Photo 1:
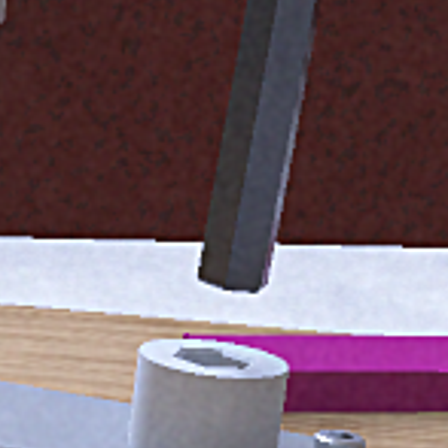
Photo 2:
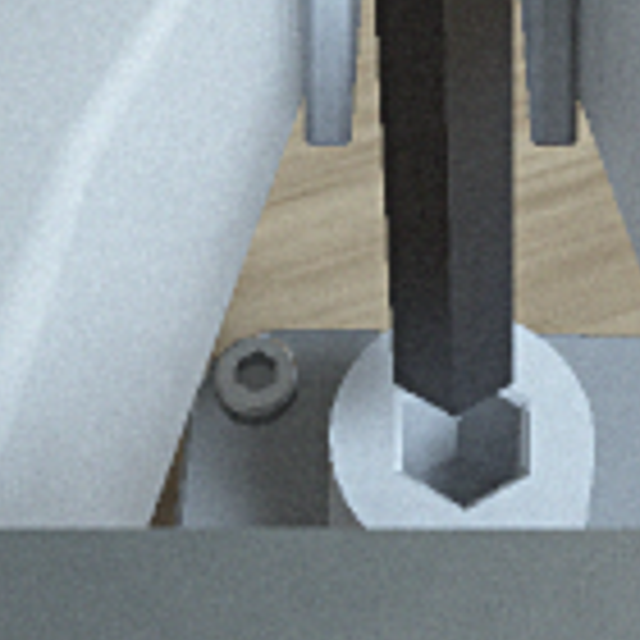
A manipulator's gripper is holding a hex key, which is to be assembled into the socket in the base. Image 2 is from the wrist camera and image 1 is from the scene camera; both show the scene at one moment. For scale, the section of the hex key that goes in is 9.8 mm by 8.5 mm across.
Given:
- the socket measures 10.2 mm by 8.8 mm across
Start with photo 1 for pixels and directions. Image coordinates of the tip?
x=231, y=284
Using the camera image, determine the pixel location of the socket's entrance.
x=213, y=358
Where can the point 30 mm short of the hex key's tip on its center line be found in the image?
x=272, y=62
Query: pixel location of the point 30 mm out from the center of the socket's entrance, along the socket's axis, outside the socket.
x=242, y=136
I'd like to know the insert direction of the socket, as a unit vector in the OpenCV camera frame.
[-0.09, 0.97, 0.23]
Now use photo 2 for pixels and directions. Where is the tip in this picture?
x=453, y=355
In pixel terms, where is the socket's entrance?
x=462, y=433
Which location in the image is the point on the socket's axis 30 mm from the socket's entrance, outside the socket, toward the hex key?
x=480, y=179
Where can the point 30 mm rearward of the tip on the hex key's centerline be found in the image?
x=447, y=78
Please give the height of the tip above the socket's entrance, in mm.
10.2 mm
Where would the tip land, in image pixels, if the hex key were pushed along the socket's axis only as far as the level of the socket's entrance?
x=448, y=436
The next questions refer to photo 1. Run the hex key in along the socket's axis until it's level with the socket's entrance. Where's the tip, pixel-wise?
x=221, y=359
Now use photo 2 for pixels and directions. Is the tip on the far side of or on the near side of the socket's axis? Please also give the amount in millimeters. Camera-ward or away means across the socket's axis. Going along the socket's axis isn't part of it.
Near side, 0.3 mm
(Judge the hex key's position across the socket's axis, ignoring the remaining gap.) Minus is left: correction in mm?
1.0 mm
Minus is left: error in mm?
-1.0 mm
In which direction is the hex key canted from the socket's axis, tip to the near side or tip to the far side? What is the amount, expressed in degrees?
0 degrees
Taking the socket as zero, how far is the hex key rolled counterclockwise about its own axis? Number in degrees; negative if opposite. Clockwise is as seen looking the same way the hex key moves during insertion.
0
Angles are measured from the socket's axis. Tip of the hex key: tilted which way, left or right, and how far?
3° to the right
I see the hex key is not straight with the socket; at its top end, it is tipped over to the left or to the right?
It is tipped to the left.
